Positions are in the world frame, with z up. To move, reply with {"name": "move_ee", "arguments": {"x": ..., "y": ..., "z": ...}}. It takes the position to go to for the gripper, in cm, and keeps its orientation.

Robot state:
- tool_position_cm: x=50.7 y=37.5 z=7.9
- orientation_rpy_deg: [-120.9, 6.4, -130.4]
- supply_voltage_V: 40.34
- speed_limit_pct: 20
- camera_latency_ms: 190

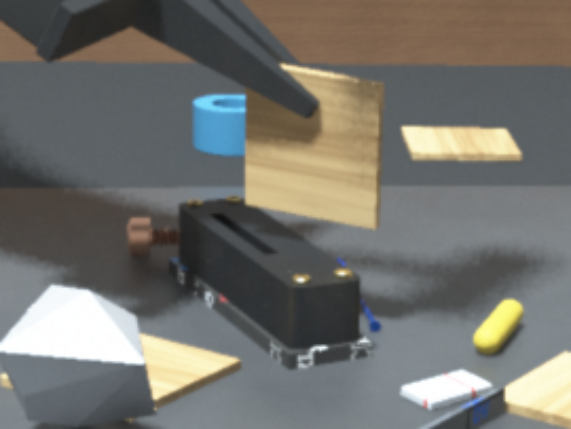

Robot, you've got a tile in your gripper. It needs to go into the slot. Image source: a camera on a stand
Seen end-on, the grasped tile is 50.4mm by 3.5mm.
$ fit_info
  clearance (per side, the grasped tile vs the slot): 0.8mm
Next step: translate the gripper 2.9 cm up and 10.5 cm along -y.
{"name": "move_ee", "arguments": {"x": 50.7, "y": 27.0, "z": 10.8}}
